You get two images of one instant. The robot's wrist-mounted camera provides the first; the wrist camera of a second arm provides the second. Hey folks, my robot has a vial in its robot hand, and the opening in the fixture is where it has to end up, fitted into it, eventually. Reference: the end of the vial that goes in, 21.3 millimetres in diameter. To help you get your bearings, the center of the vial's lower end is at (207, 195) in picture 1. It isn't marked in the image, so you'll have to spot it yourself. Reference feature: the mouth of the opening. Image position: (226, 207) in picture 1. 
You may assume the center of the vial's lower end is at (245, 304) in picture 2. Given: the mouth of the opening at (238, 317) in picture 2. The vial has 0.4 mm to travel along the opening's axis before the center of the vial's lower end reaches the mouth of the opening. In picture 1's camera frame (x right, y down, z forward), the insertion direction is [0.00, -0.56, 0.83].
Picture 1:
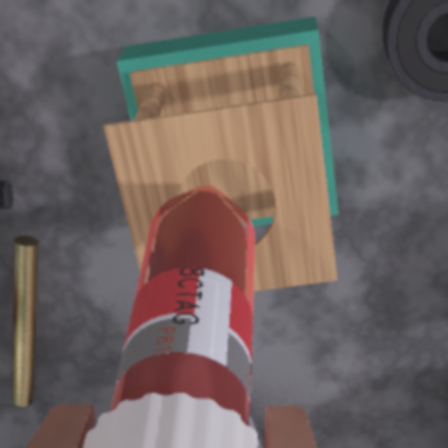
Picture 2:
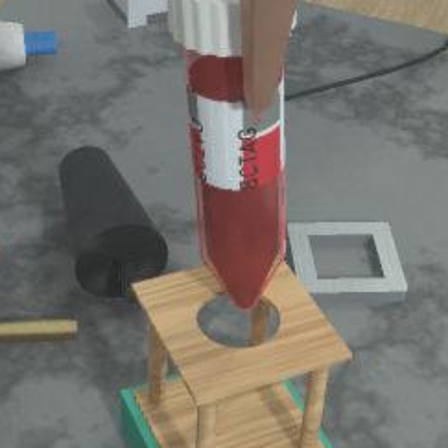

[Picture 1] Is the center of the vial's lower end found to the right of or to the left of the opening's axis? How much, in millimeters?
Left, 4 mm

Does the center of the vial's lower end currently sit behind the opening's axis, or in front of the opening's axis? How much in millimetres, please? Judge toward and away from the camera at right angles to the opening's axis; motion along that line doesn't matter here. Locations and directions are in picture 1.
In front, 2 mm

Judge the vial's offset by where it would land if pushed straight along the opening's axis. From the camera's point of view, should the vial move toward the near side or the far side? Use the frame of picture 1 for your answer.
Toward the far side.

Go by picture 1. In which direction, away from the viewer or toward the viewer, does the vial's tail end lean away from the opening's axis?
Away

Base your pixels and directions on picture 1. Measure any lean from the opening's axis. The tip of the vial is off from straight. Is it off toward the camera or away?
toward
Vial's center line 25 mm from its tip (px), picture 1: (200, 254)
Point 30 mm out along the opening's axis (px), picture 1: (220, 268)
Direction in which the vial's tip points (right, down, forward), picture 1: [0.01, -0.64, 0.77]
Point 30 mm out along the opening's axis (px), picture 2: (245, 228)
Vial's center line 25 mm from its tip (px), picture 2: (241, 232)
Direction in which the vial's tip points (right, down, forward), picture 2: [0.05, 0.74, 0.67]
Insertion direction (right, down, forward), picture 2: [-0.04, 0.76, 0.65]
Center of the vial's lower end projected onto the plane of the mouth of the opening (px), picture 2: (245, 305)
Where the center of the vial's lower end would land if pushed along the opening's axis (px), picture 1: (207, 194)

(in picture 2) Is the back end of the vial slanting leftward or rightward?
It slants leftward.

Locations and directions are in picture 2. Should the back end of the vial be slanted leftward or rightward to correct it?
It should be slanted rightward.
